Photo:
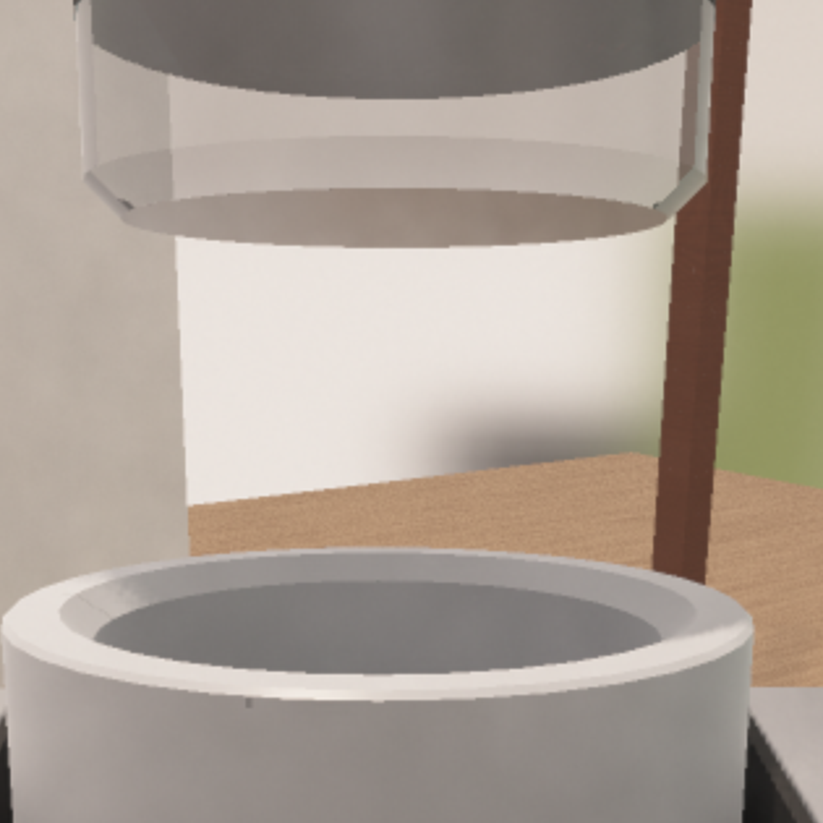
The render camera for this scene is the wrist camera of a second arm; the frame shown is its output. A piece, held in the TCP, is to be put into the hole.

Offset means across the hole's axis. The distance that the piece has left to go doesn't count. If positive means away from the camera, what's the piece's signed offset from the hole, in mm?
-3.6 mm
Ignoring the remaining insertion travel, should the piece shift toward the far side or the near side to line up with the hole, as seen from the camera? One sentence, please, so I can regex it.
It should shift toward the far side.
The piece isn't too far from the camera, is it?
No, it isn't.
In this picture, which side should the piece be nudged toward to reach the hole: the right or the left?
It should be nudged toward the left.
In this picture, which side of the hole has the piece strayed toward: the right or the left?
It has strayed toward the right.
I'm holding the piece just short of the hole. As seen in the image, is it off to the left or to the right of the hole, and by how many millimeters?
To the right, 1.0 mm
